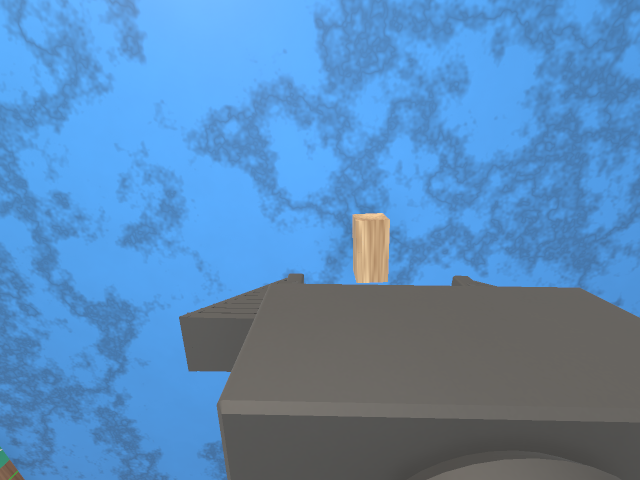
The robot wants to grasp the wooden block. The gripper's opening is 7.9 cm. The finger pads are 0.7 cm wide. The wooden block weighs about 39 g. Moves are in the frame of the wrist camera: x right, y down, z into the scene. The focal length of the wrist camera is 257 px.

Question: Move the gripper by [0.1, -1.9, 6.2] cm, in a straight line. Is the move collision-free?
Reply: Yes

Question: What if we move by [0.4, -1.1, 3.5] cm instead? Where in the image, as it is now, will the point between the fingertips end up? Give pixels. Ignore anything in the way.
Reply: [371, 257]

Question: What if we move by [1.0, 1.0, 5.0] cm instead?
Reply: [375, 285]
